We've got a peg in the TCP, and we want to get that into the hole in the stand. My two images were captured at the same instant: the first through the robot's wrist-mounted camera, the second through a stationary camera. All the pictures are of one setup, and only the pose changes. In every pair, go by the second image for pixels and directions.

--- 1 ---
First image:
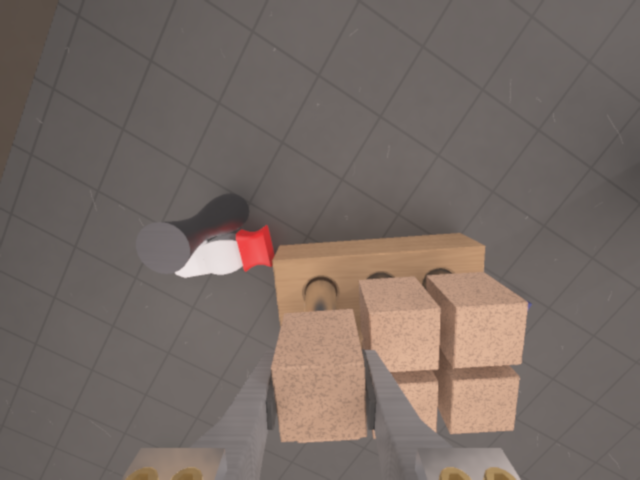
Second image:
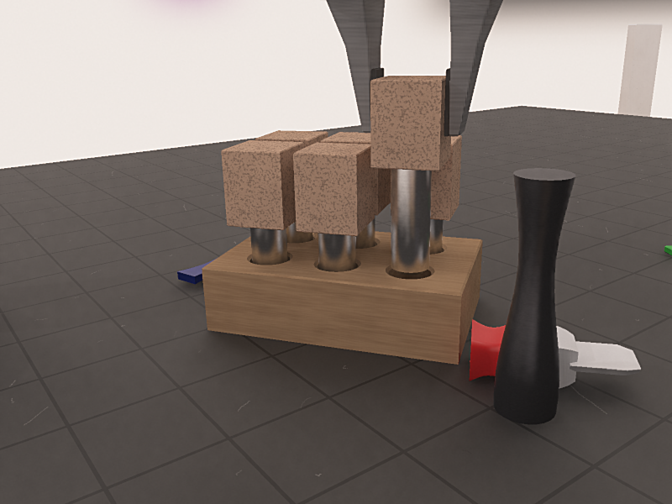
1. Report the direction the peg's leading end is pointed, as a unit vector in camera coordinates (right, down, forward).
[0.02, 0.95, 0.32]

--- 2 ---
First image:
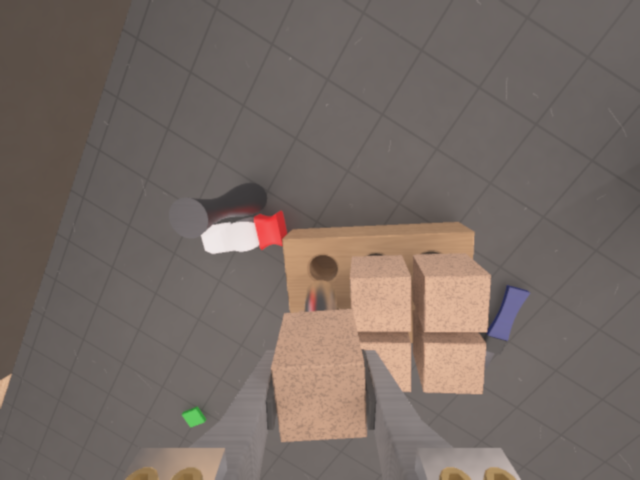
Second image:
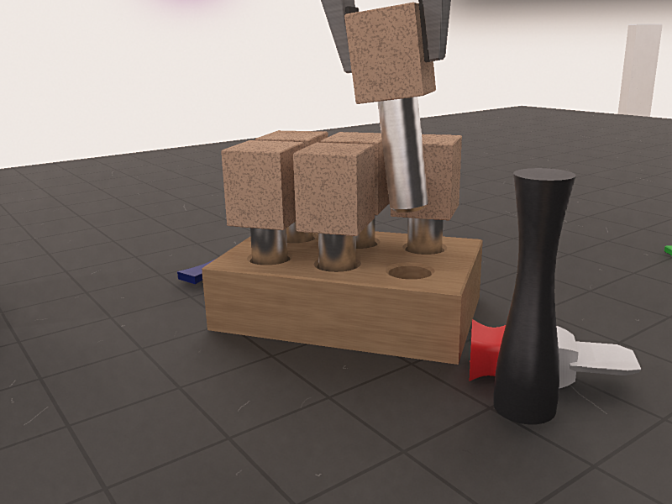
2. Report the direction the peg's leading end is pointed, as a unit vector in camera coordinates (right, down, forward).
[0.14, 0.95, 0.27]

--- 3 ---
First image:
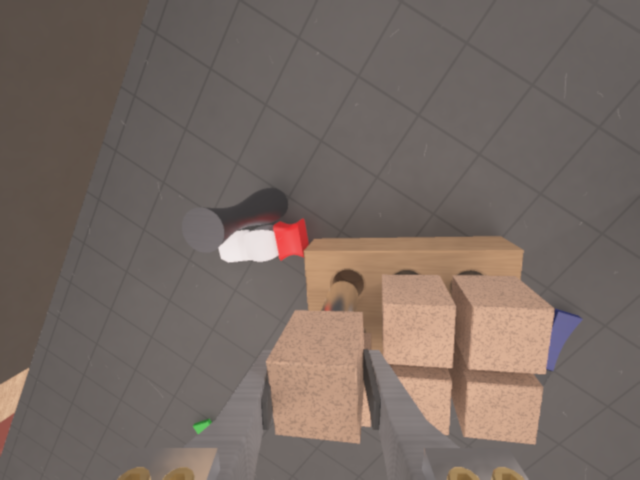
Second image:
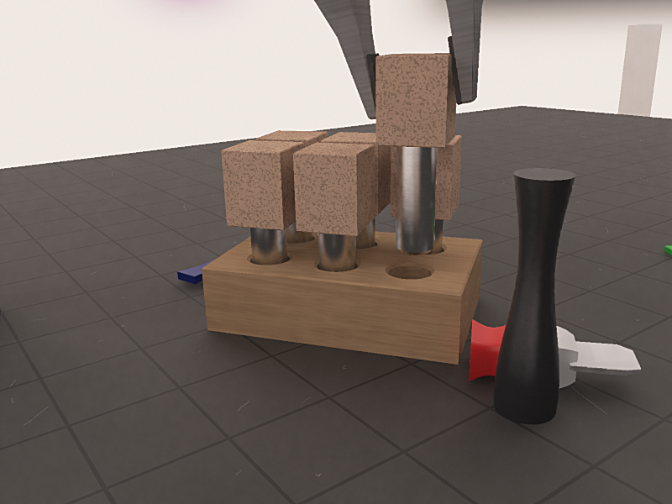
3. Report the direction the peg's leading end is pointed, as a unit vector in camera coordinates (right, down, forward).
[0.02, 0.95, 0.32]

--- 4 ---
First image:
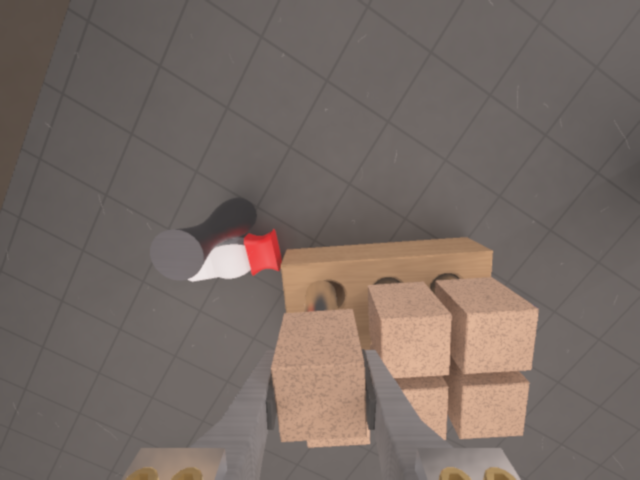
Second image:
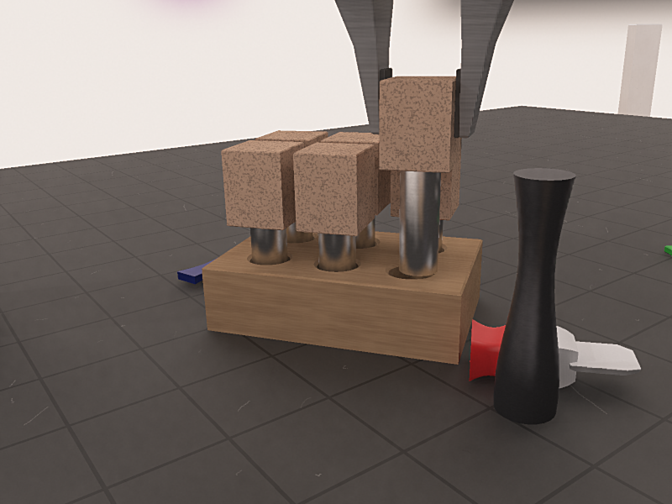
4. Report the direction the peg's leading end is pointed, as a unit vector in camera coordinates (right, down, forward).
[0.02, 0.95, 0.32]

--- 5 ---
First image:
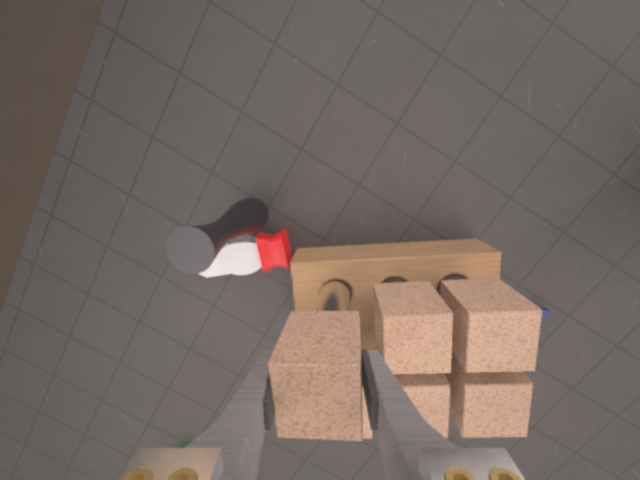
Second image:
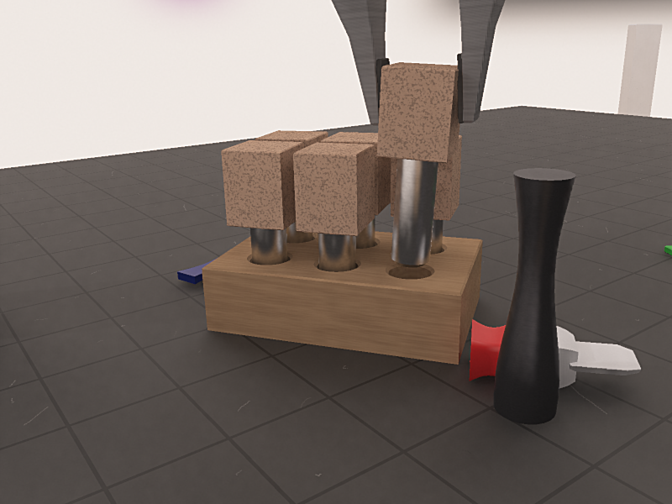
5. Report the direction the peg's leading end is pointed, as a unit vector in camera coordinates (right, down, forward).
[-0.03, 0.94, 0.35]

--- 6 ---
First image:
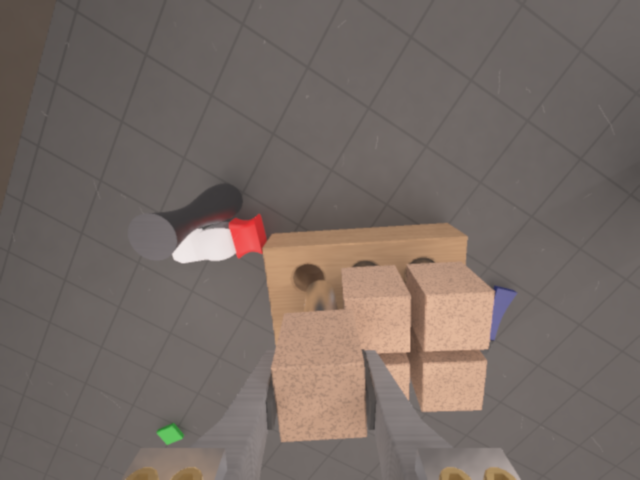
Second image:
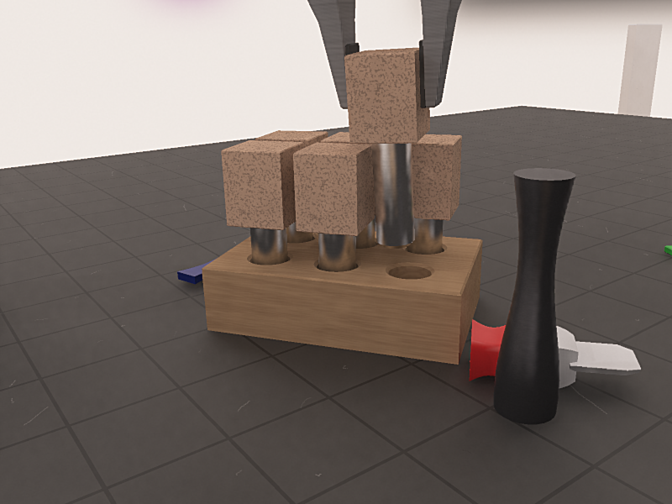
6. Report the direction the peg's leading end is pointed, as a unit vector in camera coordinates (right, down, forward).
[0.07, 0.93, 0.35]
